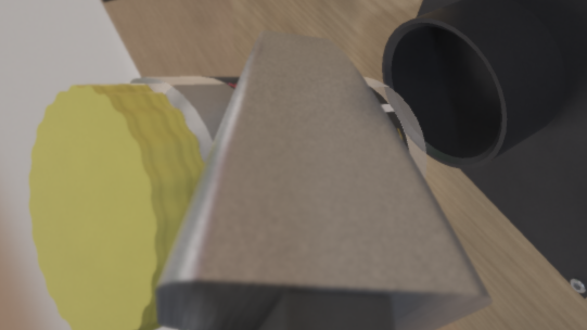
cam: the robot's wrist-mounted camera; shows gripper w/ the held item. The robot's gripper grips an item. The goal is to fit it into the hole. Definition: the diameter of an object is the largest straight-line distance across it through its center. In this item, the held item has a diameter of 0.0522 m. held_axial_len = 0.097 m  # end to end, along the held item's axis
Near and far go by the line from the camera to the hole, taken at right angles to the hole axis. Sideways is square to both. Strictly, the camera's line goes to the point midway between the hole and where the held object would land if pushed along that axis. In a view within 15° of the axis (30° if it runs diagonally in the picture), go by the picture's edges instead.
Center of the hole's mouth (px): (436, 95)
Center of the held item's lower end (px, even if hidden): (357, 152)
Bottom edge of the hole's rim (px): (471, 158)
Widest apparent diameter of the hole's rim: 143 px
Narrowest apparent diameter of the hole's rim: 94 px
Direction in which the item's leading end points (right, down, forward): [0.65, -0.02, 0.76]
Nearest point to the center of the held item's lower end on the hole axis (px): (345, 140)
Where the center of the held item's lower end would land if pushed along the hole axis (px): (449, 104)
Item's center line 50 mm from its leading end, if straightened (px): (227, 219)

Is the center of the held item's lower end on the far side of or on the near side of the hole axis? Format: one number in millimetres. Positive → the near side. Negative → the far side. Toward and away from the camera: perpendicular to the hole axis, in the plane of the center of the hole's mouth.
4.1

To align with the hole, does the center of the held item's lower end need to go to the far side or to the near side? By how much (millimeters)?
Far side, 4.1 mm

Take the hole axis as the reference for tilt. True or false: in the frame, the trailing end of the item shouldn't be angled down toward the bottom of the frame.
False

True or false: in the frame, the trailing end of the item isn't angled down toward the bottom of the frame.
True

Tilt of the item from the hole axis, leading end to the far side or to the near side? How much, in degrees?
Far side, 27.5°

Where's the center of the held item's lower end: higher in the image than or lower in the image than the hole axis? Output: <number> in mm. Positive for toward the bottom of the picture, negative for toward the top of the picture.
5.4

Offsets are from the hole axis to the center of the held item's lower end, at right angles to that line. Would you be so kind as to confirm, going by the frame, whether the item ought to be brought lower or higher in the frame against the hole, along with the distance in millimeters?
Higher, 5.4 mm
